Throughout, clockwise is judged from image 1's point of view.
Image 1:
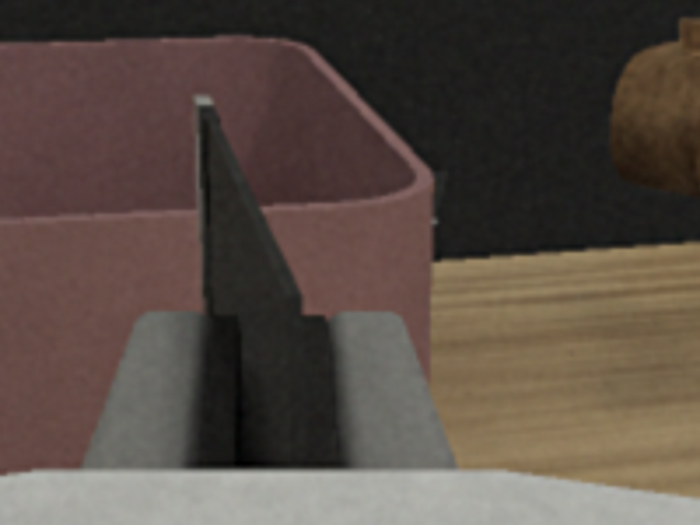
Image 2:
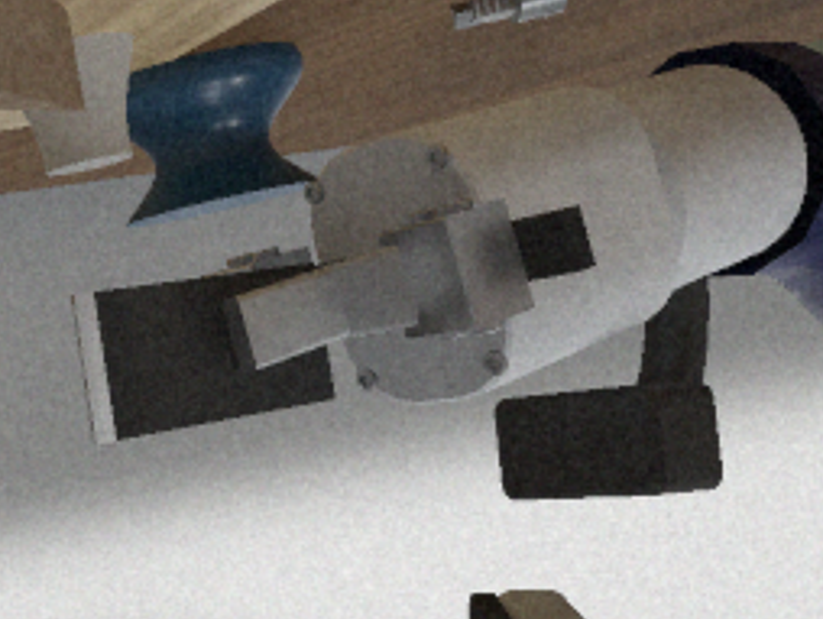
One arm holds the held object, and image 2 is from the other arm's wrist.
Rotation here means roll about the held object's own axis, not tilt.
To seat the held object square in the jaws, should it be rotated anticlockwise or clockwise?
clockwise
